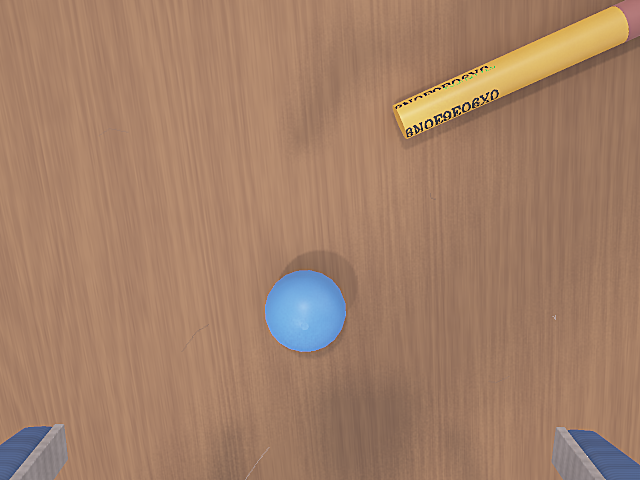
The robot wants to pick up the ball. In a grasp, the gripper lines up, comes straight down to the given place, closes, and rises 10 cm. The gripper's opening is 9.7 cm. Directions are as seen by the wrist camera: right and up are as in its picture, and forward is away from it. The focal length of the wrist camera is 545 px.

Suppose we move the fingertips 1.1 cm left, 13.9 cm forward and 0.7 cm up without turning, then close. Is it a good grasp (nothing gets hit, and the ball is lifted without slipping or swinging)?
Yes

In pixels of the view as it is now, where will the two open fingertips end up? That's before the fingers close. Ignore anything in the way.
(184, 312) and (397, 314)
